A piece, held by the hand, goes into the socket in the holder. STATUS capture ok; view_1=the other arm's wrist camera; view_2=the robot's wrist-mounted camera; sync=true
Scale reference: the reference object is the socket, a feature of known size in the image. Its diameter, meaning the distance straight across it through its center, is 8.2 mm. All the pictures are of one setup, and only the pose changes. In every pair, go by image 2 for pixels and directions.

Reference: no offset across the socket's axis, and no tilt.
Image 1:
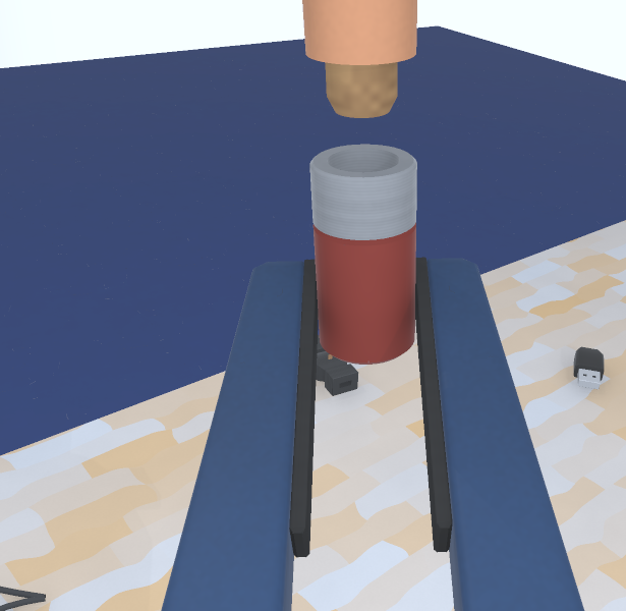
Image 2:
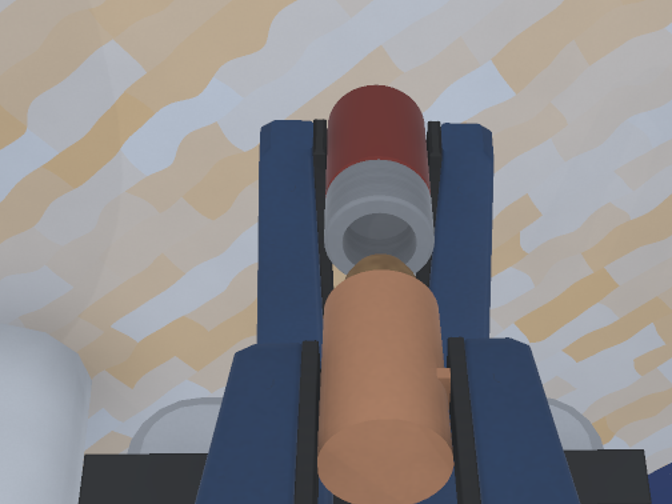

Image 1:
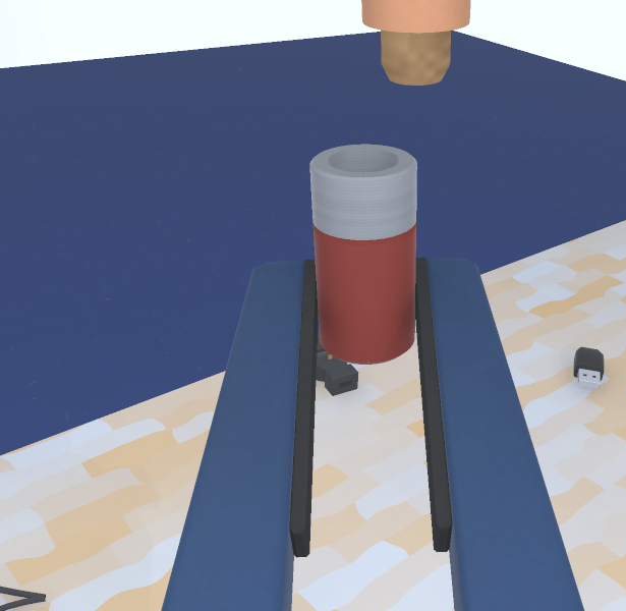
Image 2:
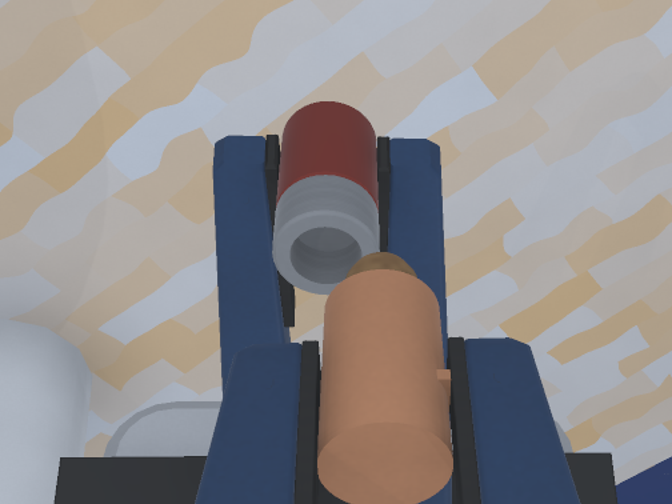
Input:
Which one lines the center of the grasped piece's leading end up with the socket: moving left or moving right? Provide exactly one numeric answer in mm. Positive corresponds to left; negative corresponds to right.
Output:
6.0
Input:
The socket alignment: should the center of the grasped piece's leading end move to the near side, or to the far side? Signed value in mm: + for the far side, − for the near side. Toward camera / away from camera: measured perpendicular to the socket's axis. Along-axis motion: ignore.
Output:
4.1
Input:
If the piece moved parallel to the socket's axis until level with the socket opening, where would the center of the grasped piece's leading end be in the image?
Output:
[380, 227]
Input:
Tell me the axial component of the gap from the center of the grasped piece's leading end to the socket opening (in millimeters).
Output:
8.1

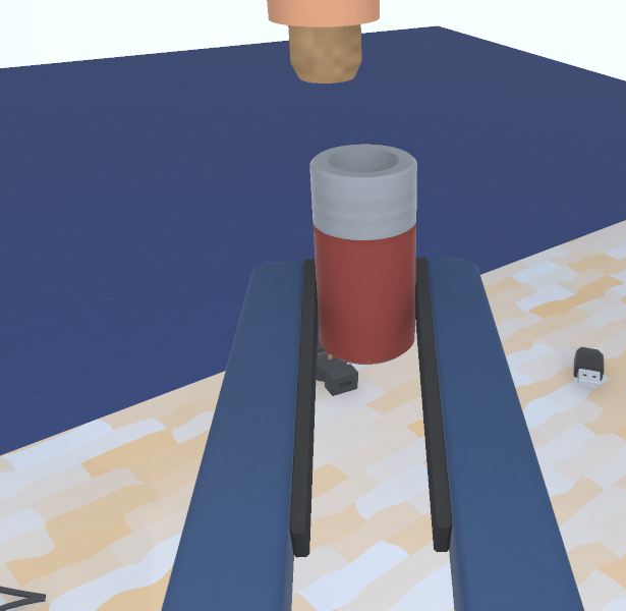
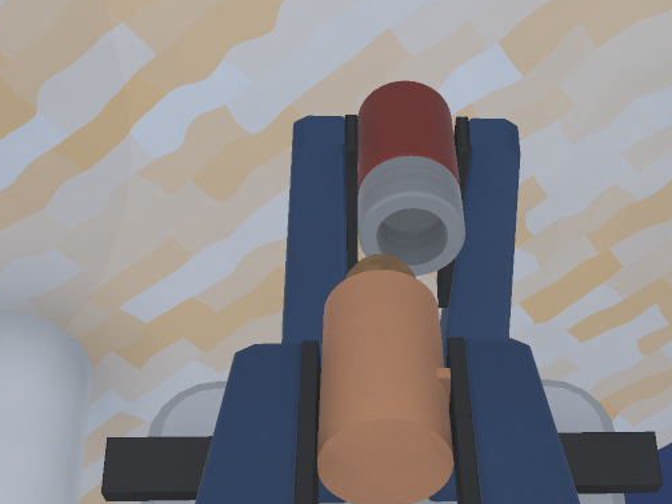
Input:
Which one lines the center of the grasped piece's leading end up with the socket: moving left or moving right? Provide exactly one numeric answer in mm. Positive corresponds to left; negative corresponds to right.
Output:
-3.7
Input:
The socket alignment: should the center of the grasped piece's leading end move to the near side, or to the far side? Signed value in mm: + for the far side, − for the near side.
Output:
2.0
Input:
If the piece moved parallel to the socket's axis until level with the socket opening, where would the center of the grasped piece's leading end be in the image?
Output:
[378, 224]
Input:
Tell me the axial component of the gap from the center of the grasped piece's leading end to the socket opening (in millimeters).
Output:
8.8
